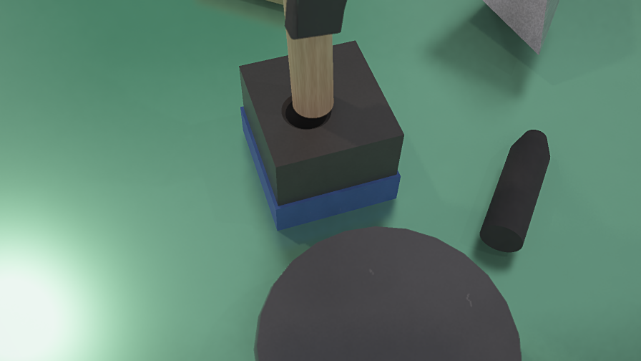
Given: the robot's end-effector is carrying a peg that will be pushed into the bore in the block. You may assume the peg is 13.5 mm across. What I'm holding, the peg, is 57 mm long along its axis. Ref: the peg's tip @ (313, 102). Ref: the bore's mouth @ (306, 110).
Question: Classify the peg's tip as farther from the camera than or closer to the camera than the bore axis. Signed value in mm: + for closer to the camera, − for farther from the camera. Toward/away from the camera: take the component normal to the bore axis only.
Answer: -2.9
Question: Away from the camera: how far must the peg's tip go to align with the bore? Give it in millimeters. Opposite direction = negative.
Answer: -2.9
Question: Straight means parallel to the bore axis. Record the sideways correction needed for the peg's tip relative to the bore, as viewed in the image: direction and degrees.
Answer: Left, 3°
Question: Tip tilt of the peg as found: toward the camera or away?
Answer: As found, the tip is tilted 2° toward the camera.
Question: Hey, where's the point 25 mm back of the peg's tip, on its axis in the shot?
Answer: (309, 44)
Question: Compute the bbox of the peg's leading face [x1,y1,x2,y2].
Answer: [292, 88, 333, 117]
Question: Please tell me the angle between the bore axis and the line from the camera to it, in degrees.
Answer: 41°
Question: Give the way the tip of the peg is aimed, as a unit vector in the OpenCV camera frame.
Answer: [0.03, 0.60, 0.80]
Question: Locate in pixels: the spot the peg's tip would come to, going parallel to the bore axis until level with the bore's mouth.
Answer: (313, 103)
